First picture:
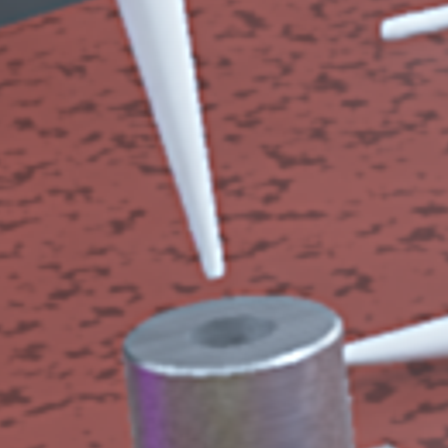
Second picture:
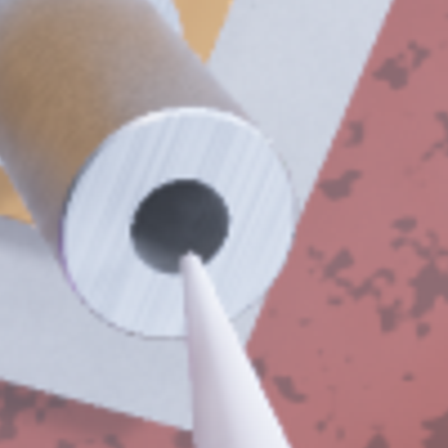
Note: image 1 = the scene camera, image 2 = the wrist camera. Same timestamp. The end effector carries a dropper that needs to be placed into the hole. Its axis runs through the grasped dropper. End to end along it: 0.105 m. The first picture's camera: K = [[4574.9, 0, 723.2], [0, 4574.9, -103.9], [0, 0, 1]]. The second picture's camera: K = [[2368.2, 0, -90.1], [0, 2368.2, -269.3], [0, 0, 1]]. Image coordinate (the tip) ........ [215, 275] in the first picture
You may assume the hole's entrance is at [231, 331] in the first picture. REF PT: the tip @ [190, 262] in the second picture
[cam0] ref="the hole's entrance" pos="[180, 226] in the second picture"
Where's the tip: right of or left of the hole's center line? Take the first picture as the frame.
left
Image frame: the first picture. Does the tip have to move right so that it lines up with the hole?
yes
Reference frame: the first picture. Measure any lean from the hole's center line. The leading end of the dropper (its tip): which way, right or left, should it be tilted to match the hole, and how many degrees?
Left, 7°
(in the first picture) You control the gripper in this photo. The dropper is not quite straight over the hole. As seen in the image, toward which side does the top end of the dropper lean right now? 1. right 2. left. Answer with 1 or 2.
2
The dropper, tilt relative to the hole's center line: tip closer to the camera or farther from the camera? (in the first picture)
closer
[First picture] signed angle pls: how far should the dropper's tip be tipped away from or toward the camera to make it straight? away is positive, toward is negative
+8°
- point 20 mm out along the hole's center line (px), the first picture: [208, 123]
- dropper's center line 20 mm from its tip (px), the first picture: [165, 63]
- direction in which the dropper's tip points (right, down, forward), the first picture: [0.21, 0.97, 0.12]
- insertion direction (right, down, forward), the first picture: [0.08, 0.97, 0.25]
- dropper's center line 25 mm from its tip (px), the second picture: [232, 420]
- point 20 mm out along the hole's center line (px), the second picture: [261, 342]
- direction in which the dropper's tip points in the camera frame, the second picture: [0.00, -0.21, 0.98]
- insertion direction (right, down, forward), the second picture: [-0.19, -0.22, 0.96]
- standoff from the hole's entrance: 5 mm
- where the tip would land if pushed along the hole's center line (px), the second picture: [170, 233]
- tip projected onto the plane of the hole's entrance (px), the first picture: [221, 331]
